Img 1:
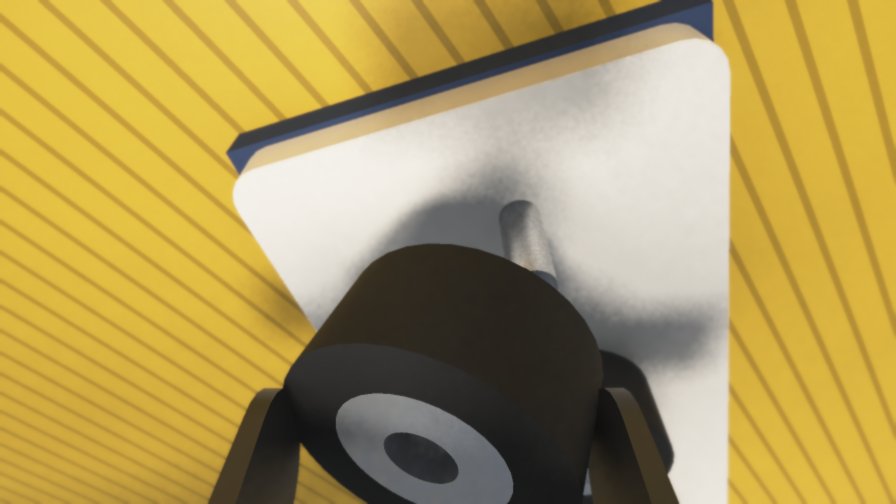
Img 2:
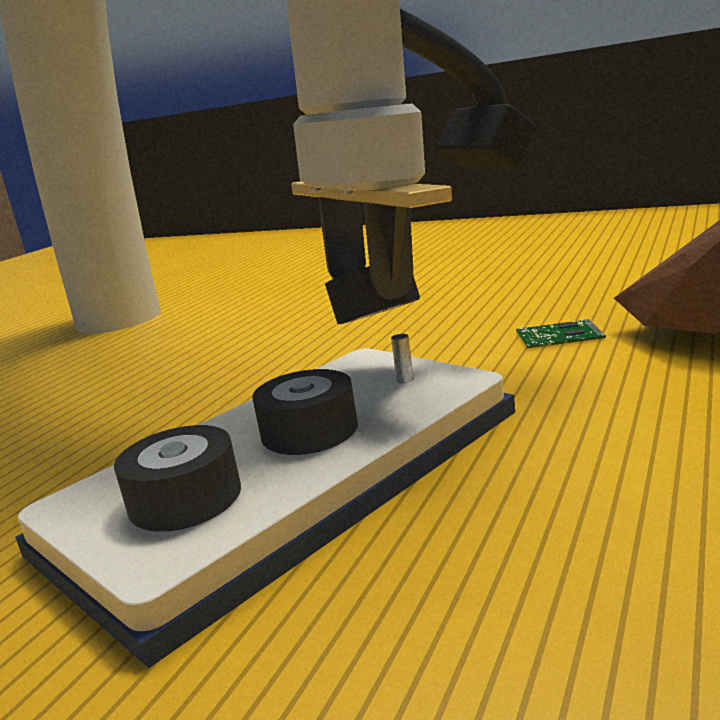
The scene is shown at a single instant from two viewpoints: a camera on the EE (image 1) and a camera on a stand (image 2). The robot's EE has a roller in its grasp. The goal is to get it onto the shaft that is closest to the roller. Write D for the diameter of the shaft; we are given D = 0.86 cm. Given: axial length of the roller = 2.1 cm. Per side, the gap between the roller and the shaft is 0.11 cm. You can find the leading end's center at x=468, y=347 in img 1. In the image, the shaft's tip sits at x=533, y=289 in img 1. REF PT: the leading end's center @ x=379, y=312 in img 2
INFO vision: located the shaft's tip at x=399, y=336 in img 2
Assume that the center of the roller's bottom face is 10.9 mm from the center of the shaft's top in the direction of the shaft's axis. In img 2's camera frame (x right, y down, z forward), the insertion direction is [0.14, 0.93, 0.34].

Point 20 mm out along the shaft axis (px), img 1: x=552, y=379
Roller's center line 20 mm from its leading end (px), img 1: x=423, y=452
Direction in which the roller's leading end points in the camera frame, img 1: [0.35, -0.57, 0.74]
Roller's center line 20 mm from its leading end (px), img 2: x=366, y=273
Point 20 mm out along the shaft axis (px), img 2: x=394, y=296
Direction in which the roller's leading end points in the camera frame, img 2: [0.30, 0.95, 0.03]
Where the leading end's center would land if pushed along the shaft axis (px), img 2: x=382, y=333
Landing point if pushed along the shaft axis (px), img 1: x=466, y=301
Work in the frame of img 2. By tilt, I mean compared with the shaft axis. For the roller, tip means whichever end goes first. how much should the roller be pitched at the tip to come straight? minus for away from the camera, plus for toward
-18°
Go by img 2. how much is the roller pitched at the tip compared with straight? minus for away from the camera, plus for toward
+18°
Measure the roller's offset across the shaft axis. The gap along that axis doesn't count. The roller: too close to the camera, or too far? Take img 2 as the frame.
Too far
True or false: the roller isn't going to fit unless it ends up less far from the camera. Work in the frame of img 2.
True
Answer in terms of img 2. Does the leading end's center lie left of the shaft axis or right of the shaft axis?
Left
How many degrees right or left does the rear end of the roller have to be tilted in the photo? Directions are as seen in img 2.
10° right.
